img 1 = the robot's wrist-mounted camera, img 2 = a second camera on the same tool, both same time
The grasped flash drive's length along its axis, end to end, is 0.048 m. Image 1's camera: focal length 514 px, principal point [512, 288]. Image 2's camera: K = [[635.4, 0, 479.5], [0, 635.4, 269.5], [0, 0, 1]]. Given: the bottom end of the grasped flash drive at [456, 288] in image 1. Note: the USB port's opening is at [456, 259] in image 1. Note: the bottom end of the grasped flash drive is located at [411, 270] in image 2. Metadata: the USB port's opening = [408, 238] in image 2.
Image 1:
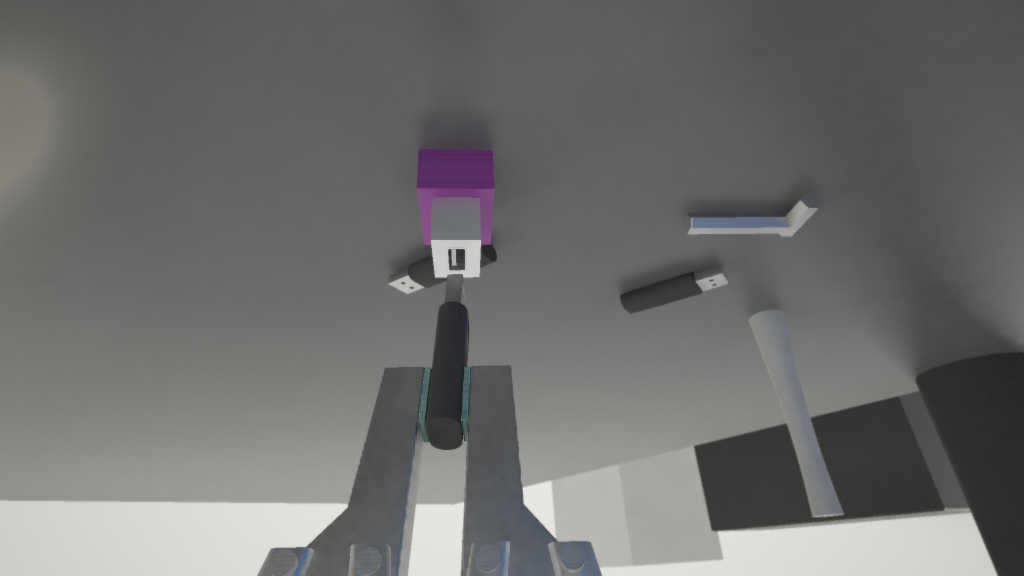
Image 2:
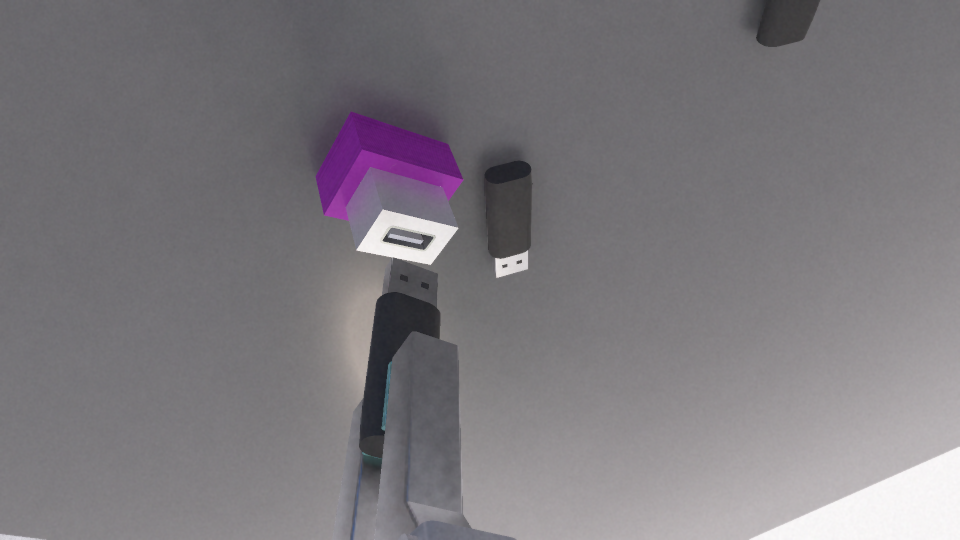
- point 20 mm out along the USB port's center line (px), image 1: [456, 319]
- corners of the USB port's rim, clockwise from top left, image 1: [447, 248], [464, 248], [465, 270], [449, 270]
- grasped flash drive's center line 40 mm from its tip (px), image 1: [447, 406]
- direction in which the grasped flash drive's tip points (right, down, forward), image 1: [-0.02, -0.70, 0.72]
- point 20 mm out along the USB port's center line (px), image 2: [428, 300]
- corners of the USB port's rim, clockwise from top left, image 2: [391, 227], [434, 236], [424, 250], [381, 241]
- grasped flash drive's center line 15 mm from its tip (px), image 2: [407, 318]
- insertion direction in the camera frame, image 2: [-0.30, -0.75, 0.60]
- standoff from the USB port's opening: 11.1 mm
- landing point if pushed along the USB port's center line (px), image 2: [401, 237]
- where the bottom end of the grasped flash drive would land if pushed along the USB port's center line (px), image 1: [456, 256]

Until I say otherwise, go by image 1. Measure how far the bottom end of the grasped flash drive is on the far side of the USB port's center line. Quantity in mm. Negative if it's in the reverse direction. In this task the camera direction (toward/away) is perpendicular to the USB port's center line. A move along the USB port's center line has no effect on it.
-2.0

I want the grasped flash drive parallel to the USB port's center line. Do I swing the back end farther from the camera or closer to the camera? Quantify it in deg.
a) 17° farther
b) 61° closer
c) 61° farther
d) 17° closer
a

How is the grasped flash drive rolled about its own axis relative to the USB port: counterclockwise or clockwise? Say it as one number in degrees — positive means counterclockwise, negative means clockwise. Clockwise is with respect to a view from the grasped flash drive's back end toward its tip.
4

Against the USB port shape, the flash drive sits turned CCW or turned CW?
CCW

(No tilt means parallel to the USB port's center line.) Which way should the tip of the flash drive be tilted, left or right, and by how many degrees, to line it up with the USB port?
Left, 3 degrees

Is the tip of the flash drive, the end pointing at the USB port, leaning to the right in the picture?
Yes

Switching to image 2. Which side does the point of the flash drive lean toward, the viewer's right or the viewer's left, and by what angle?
The viewer's right, 15°

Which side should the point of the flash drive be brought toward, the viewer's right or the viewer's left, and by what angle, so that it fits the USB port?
The viewer's left, 15°
